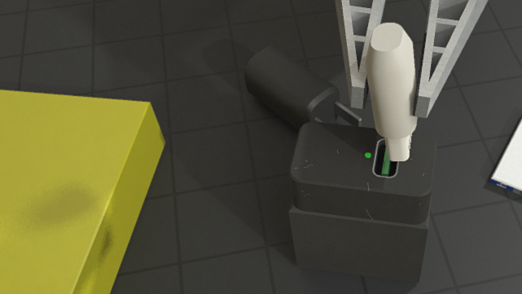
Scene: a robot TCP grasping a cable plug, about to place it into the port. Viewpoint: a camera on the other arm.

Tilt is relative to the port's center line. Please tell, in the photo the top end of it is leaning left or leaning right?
left
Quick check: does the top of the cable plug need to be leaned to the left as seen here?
No.
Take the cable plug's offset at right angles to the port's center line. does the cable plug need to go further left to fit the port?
yes
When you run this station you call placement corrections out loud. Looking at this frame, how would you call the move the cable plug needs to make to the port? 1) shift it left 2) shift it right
1
